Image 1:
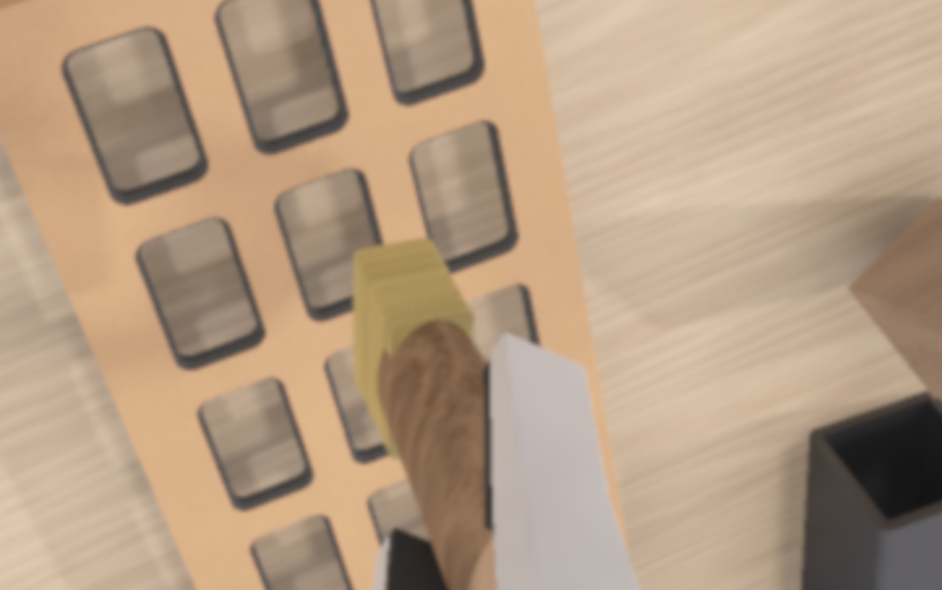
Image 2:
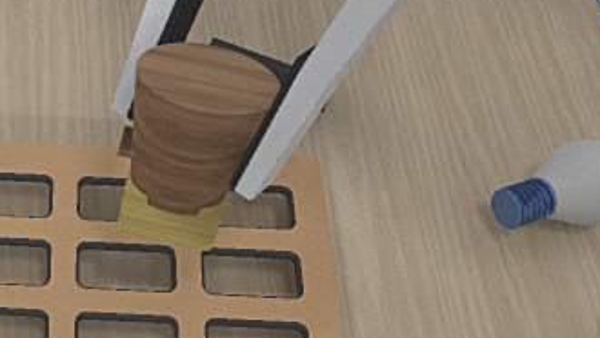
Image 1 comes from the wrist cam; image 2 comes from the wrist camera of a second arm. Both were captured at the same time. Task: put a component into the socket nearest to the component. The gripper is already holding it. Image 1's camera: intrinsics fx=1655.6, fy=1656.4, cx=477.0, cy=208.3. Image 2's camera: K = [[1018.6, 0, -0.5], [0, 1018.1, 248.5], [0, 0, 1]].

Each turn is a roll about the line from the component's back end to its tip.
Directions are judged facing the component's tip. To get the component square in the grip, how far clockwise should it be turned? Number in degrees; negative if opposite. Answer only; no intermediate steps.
-26
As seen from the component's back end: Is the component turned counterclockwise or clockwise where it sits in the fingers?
Counterclockwise
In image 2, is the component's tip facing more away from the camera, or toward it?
Away
